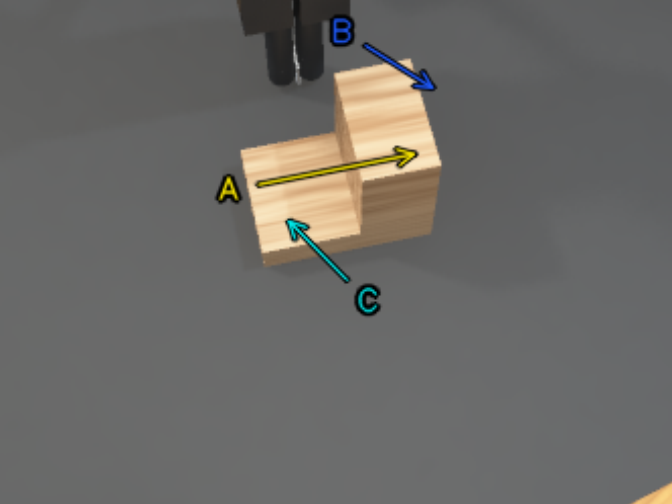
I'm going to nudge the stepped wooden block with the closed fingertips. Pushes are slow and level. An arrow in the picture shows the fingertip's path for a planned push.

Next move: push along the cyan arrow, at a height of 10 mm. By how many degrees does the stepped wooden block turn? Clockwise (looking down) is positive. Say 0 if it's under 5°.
30
